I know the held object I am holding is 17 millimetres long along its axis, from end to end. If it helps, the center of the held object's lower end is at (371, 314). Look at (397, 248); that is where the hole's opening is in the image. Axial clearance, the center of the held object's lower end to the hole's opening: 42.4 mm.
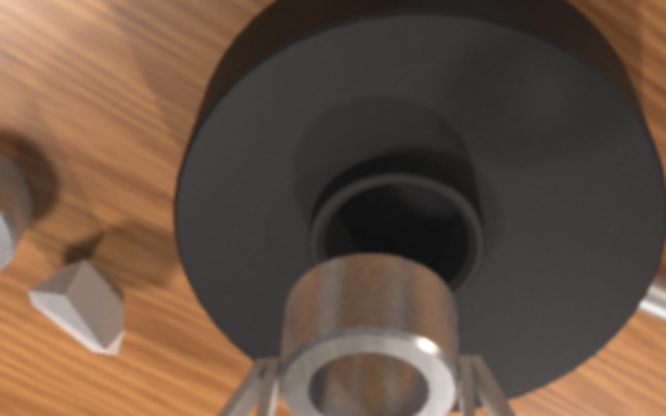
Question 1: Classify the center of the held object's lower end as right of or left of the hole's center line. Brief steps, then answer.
Leading end at (371, 314), hole at (397, 248)
Gap along the axis ≈ 42.4 mm
Pushed straight in, it lands at (377, 184)
Its miss has a component of 21.7 px left
Scale that way ≈ 4.68 px/mm
Offset = 21.7 / 4.68 = 4.6 mm
Final answer: Left
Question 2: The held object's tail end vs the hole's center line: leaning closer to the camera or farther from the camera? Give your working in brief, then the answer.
If it were straight, the held object would be seen about 40° from end-on
It's seen about 48° from end-on
Its tail end leans 48 - 40 = 8° farther from the camera, so its leading end points closer to the camera
Final answer: Farther
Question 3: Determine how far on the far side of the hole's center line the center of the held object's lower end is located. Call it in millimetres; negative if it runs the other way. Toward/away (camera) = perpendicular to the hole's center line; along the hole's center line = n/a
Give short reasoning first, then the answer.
Leading end at (371, 314), hole at (397, 248)
Gap along the axis ≈ 42.4 mm
Pushed straight in, it lands at (377, 184)
Its miss has a component of 64.2 px closer to the camera
Scale that way ≈ 3.85 px/mm
Offset = 64.2 / 3.85 = 16.7 mm
Final answer: -16.7
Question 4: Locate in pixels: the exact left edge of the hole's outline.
(324, 246)
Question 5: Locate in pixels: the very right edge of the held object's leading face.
(455, 316)
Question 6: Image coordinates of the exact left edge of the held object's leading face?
(286, 312)
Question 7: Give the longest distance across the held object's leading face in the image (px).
170 px
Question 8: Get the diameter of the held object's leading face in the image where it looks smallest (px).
115 px
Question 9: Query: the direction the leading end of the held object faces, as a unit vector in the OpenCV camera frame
[-0.02, -0.66, 0.75]
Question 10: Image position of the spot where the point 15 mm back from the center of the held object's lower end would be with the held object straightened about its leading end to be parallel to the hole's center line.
(368, 373)
